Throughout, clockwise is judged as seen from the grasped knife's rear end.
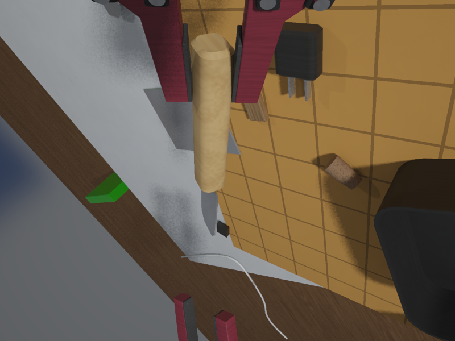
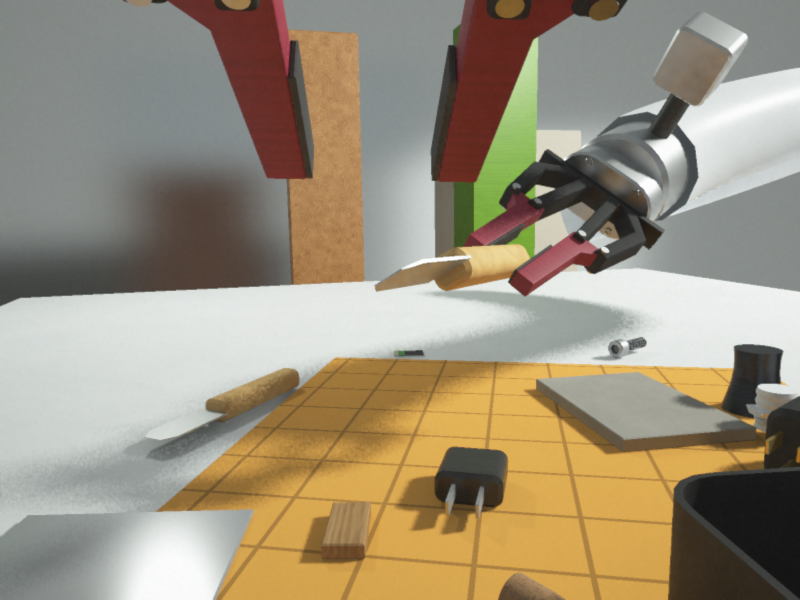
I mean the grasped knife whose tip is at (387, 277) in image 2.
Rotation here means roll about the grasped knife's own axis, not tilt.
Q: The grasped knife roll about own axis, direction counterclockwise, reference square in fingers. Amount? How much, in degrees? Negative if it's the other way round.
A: +24.2
